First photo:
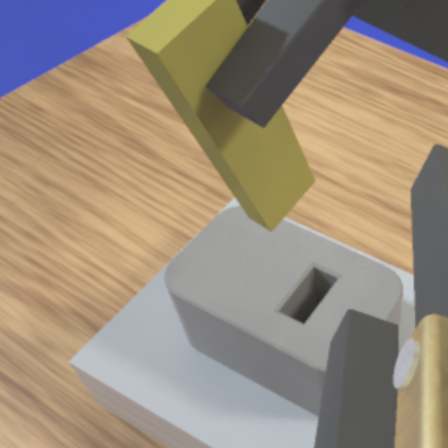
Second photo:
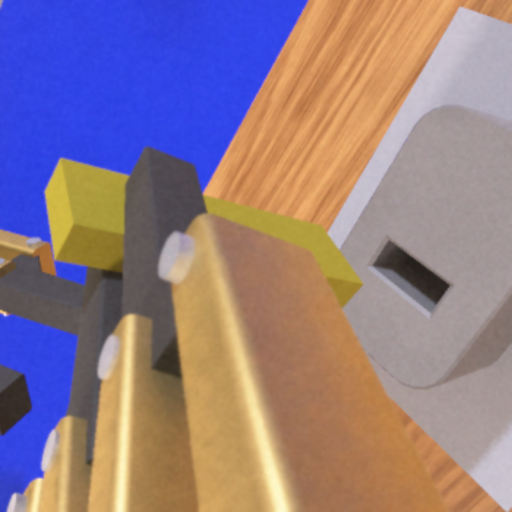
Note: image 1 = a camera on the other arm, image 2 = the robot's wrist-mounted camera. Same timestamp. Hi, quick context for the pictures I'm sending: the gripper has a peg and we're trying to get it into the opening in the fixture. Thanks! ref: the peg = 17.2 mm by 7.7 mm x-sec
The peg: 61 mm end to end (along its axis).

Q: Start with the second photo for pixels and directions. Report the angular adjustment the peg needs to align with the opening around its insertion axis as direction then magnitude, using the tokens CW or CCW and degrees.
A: CCW 8

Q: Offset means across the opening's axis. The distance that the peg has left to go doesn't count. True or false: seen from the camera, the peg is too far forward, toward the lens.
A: True

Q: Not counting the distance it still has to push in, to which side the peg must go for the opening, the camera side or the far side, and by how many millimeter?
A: To the far side, 3.3 mm.

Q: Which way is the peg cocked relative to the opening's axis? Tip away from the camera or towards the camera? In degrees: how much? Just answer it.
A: 9° towards

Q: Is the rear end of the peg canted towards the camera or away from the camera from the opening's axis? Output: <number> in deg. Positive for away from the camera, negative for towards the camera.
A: 9
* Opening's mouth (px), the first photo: x=308, y=292
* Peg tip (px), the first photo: x=282, y=199
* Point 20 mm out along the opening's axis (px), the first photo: x=304, y=249
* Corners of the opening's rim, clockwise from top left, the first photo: x=313, y=264, x=338, y=276, x=304, y=322, x=278, y=309
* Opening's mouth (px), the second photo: x=407, y=275
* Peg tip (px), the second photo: x=330, y=266
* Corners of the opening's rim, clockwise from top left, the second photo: x=387, y=239, x=448, y=285, x=428, y=313, x=370, y=266
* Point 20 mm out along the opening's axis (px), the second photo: x=364, y=280
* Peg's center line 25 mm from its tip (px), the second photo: x=234, y=245
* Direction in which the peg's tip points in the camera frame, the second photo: [0.87, 0.24, 0.43]
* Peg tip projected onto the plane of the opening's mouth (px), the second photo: x=417, y=259
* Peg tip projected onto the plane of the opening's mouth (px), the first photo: x=294, y=286
